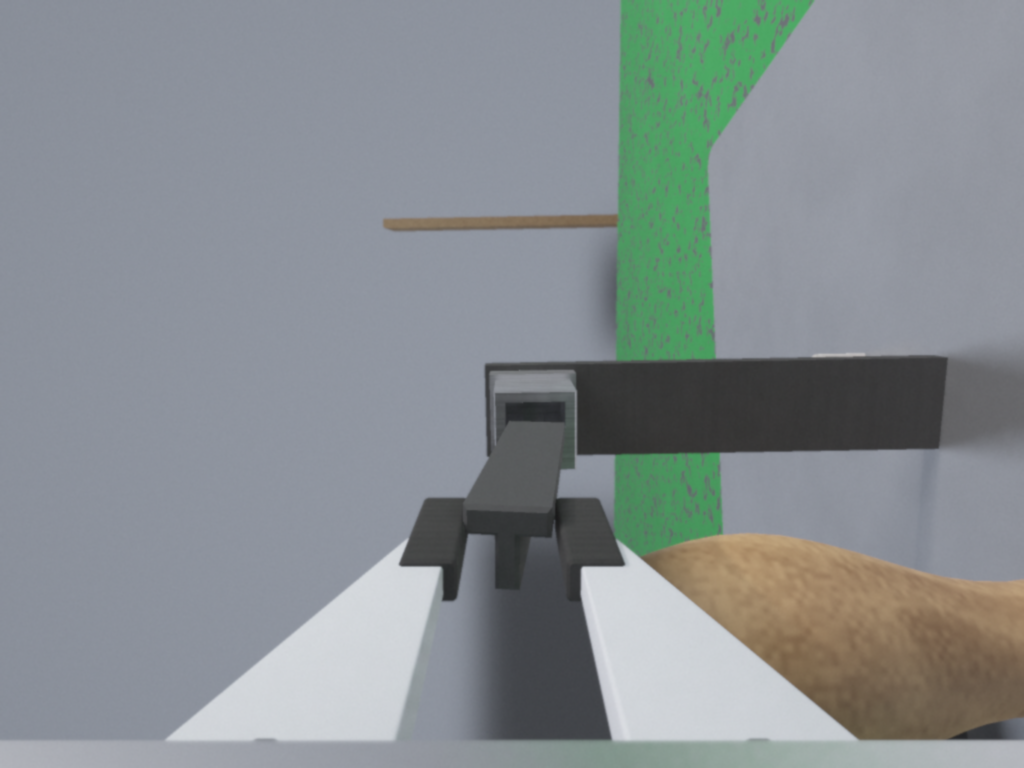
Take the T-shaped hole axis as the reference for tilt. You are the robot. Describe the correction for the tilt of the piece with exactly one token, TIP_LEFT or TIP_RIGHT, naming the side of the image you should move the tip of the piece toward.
TIP_LEFT
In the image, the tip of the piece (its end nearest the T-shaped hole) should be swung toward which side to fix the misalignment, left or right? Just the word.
left
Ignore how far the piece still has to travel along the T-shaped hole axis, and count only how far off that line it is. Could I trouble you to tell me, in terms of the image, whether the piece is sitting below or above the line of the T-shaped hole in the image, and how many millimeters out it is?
Below, 3 mm
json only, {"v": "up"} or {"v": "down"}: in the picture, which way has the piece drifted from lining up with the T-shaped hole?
{"v": "down"}
